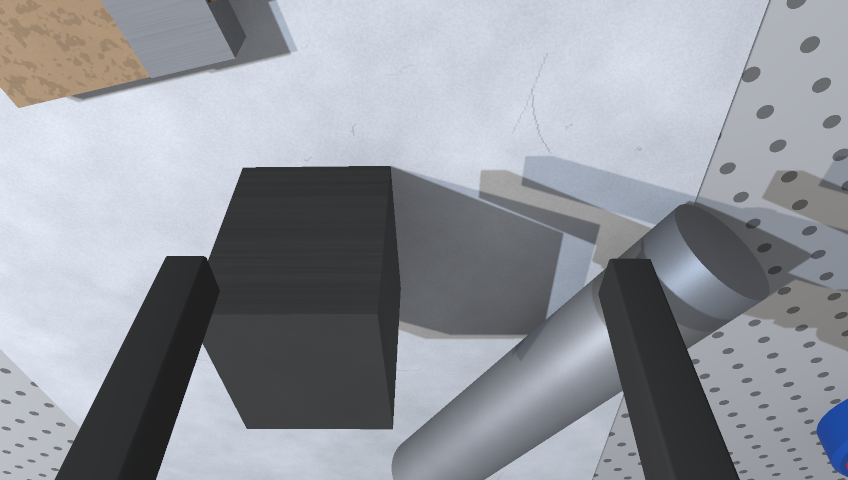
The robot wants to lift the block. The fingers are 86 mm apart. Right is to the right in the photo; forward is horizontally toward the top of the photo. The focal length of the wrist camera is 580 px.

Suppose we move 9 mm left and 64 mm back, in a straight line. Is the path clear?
Yes.

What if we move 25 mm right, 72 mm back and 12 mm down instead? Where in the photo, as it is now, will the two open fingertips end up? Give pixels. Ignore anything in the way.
[357, 394] and [624, 397]

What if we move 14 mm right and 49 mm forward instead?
[219, 75] and [758, 76]

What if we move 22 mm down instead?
[237, 208] and [585, 210]

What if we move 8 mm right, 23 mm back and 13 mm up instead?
[259, 382] and [629, 385]

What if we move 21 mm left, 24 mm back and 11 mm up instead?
[142, 374] and [502, 378]

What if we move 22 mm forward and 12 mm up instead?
[164, 244] and [643, 247]

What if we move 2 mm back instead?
[217, 280] and [603, 283]
